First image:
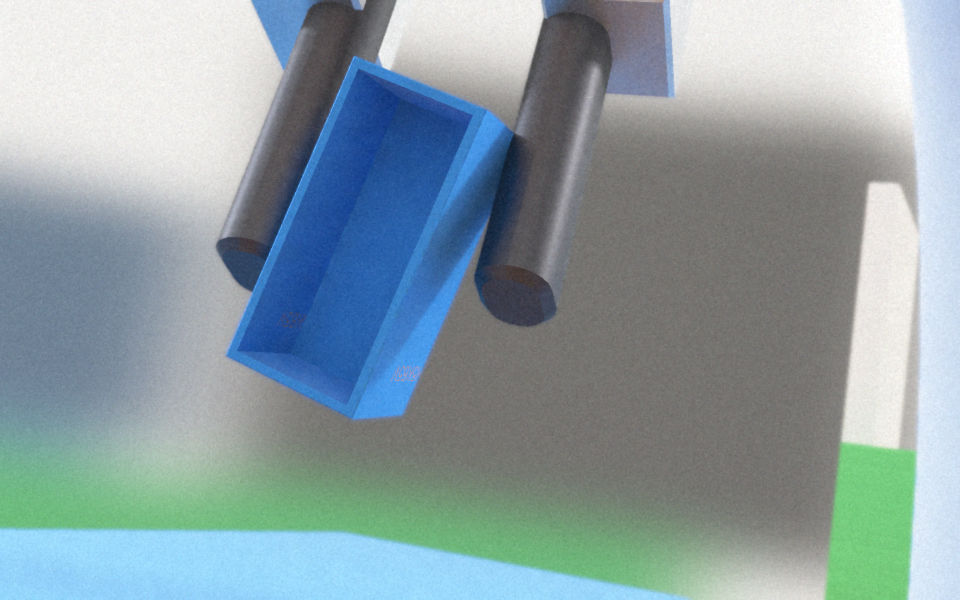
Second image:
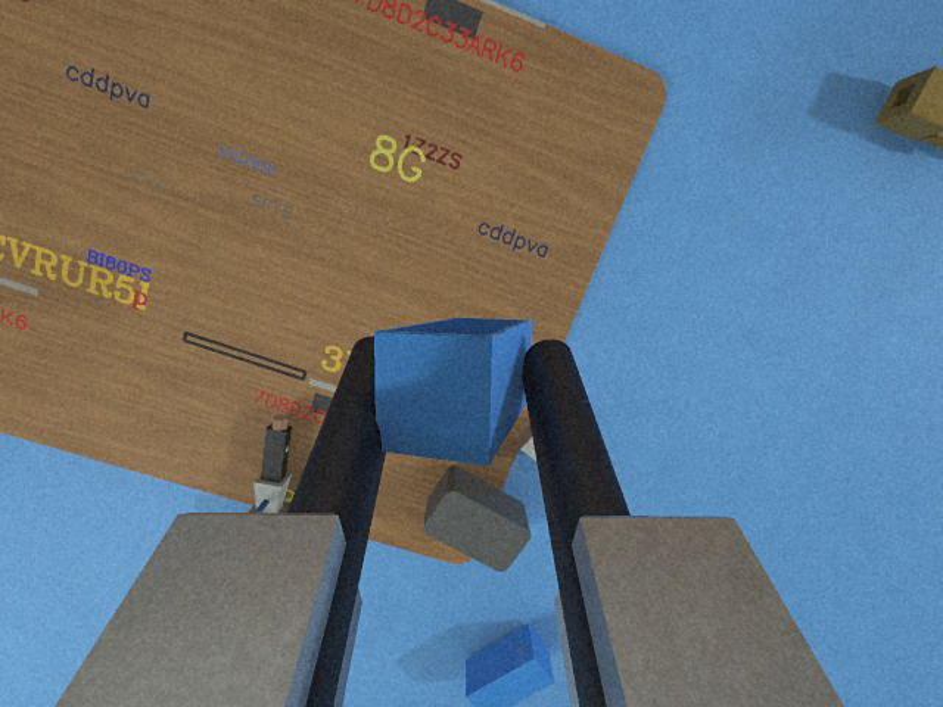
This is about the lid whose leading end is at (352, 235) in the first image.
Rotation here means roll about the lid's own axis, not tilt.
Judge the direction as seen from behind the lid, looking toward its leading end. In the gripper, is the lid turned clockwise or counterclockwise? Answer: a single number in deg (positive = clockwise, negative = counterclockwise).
-17
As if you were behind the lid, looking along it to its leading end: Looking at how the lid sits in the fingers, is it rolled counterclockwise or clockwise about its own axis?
counterclockwise
